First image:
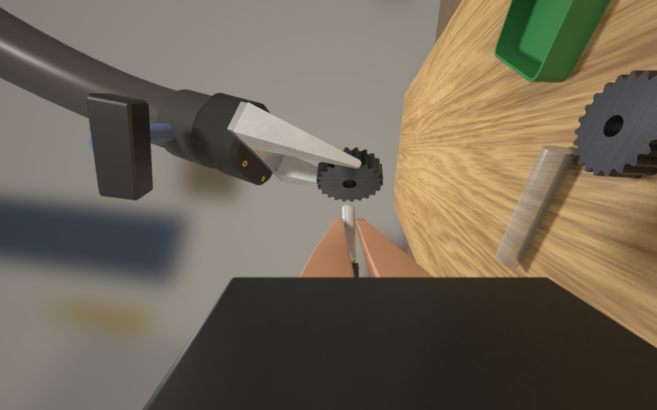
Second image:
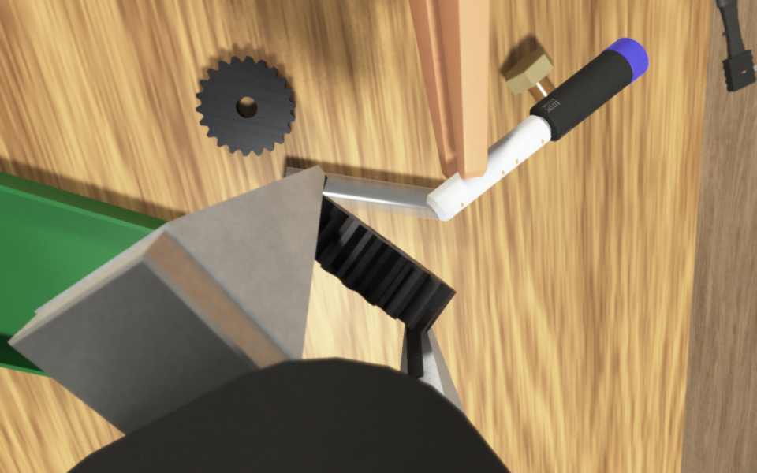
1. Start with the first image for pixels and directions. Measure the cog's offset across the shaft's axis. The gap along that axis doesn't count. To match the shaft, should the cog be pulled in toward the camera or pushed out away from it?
Pushed out
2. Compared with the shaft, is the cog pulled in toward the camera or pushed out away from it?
Pulled in
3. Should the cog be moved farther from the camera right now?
Yes
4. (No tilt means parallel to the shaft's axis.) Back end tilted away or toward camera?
away
